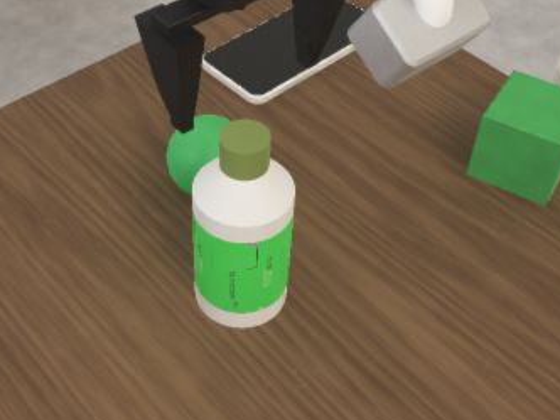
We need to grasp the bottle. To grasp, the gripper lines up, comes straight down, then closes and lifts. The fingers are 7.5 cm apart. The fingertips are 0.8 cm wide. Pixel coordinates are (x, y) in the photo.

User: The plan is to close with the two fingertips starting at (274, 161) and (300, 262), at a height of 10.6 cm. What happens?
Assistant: A finger hits the bottle on the way in.
